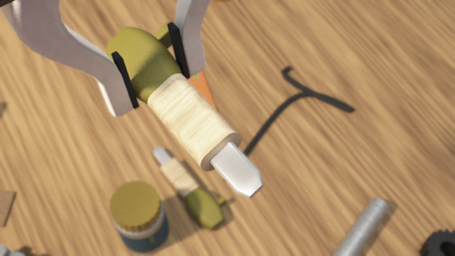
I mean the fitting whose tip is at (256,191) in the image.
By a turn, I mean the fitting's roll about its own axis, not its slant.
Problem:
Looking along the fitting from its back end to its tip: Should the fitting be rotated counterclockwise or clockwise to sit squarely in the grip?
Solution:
Counterclockwise

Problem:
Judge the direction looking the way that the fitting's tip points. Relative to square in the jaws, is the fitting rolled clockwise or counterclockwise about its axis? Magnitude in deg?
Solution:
20° clockwise

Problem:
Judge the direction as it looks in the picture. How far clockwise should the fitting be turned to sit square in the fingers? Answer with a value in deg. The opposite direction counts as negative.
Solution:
20

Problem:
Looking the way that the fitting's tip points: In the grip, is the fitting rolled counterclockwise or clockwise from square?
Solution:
Clockwise
